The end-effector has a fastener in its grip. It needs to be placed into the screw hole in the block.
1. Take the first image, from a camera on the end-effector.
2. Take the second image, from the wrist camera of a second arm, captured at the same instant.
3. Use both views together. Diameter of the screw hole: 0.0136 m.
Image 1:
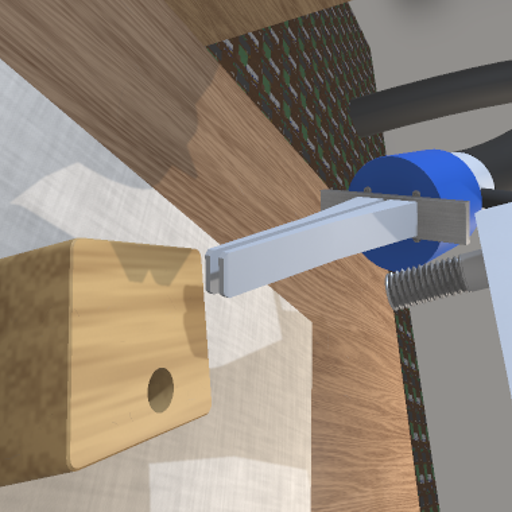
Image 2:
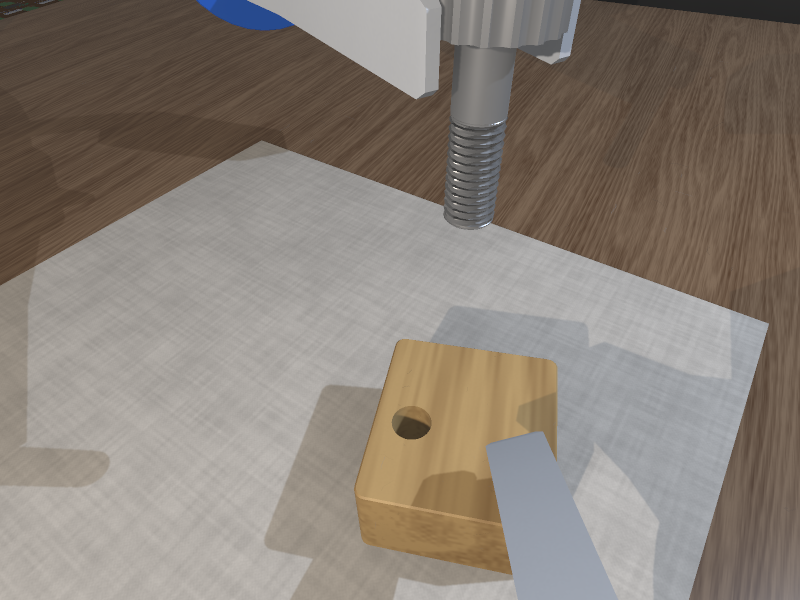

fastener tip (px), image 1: [390, 292]
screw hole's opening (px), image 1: [161, 389]
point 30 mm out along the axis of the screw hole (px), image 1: [243, 371]
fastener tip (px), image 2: [468, 216]
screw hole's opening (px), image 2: [411, 422]
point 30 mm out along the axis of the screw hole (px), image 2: [411, 365]
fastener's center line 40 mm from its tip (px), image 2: [486, 34]
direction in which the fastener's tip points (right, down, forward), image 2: [0.00, 0.75, 0.66]
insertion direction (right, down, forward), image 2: [0.02, 0.73, 0.69]
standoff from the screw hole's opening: 84 mm
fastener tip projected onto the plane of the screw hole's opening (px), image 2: [451, 422]
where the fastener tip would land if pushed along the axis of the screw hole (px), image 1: [154, 348]
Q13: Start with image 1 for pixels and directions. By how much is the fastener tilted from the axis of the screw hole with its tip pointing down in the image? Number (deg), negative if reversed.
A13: +1
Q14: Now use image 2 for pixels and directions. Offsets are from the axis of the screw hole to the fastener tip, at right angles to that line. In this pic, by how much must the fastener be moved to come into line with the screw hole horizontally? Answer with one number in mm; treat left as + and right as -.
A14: +13 mm
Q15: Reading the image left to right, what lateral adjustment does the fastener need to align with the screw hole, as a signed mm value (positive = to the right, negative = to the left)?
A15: -13 mm
